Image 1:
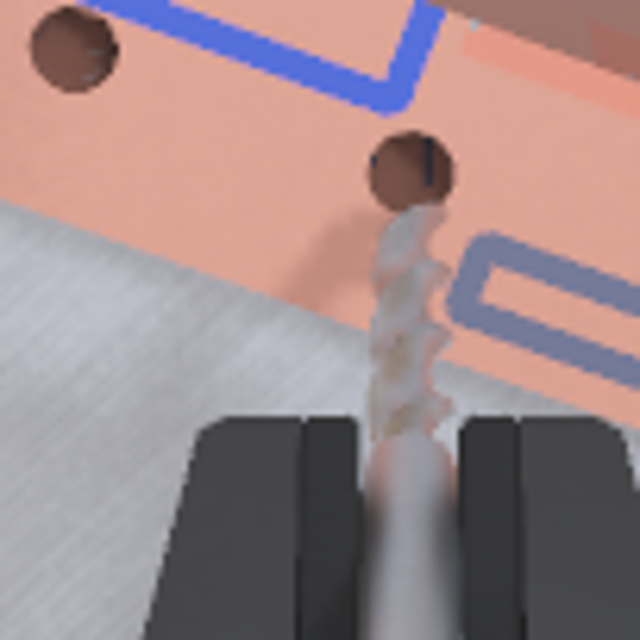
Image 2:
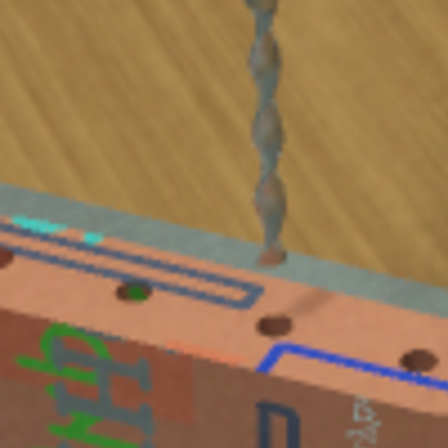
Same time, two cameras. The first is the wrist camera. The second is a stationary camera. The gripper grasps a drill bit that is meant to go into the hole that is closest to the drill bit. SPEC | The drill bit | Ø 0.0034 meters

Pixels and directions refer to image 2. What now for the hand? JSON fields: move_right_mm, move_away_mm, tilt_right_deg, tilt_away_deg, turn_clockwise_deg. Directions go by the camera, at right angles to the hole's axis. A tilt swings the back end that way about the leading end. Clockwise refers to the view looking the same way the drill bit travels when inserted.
{"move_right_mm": 0.1, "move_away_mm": 0.0, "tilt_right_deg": 0, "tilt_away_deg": 0, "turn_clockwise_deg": 0}
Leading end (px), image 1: (412, 225)
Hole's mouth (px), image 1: (411, 173)
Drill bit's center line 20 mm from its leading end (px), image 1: (411, 370)
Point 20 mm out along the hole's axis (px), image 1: (411, 307)
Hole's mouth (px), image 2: (275, 326)
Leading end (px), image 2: (271, 262)
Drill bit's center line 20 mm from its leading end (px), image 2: (265, 102)
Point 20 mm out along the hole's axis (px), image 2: (268, 168)
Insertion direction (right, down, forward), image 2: [-0.02, 0.82, 0.57]
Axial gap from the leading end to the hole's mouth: 8.3 mm
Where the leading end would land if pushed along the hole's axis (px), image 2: (274, 326)
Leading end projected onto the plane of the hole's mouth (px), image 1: (412, 173)
